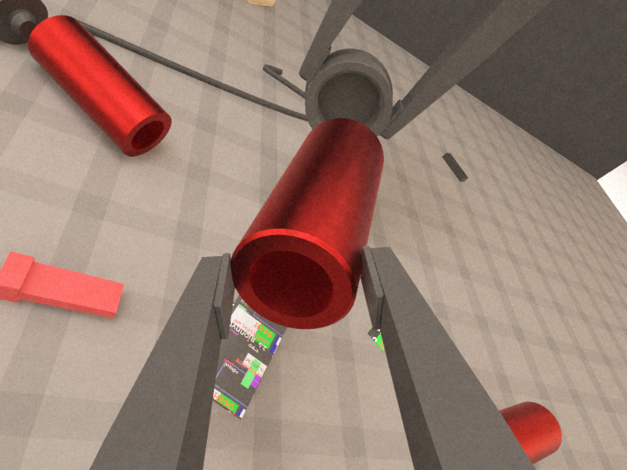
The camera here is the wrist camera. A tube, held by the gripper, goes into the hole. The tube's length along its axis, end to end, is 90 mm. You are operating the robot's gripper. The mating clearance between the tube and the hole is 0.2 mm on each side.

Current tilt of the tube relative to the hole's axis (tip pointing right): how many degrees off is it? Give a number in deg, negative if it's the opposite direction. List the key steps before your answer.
Tip at (342, 158)
50 mm back along its center line: (319, 214)
If it were straight, that would be at (341, 220)
The difference has a component of 22.0 px left
At about 2.7 px/mm, that's 22.0 / 2.7 = 8.1 mm
Its rear end leans asin(8.1 / 50) = 9° that way, so its tip points right
Answer: 9
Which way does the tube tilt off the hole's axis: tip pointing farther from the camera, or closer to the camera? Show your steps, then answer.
Tip at (342, 158)
50 mm back along its center line: (319, 214)
If it were straight, that would be at (341, 220)
The difference has a component of 4.8 px closer to the camera
At about 2.22 px/mm, that's 4.8 / 2.22 = 2.2 mm
Its rear end leans asin(2.2 / 50) = 3° that way, so its tip points farther from the camera
Answer: Farther
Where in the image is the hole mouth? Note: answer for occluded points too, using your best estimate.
(348, 107)
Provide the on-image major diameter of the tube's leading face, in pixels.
82
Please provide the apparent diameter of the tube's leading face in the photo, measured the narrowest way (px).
75
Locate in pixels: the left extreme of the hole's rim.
(316, 108)
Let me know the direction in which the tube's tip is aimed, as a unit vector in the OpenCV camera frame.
[0.22, -0.56, 0.80]
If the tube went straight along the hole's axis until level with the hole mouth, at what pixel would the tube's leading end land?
(342, 106)
